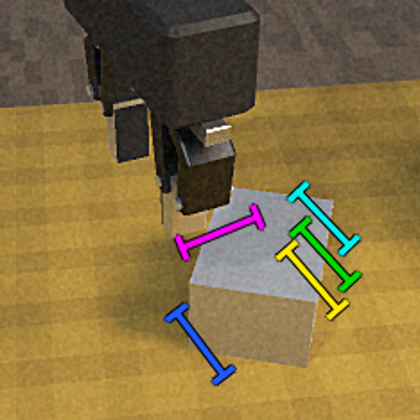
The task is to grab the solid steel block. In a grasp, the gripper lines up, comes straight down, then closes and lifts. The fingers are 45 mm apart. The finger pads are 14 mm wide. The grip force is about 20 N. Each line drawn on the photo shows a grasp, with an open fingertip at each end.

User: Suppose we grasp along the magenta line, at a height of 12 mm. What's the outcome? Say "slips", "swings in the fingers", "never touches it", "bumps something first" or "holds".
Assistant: slips
